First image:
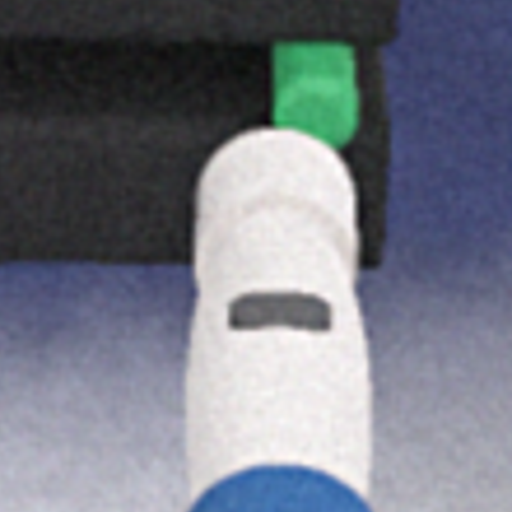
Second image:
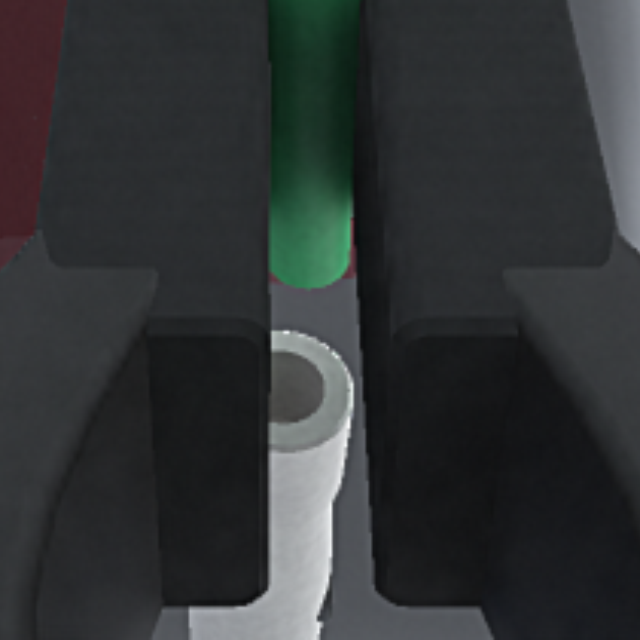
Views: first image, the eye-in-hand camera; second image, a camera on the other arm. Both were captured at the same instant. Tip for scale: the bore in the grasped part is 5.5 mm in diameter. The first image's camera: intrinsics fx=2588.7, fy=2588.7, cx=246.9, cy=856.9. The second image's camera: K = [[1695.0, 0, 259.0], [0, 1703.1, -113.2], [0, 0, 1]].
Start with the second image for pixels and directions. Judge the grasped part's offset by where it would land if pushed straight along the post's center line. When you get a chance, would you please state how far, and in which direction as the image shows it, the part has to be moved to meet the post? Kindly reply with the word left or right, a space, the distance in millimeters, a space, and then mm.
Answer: right 1.4 mm

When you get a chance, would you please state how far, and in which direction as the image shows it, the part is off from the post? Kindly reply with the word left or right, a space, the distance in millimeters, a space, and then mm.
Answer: left 1.4 mm

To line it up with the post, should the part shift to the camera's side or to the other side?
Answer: the other side

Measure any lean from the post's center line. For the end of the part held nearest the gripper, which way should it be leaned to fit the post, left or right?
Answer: right

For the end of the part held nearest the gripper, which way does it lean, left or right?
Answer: left
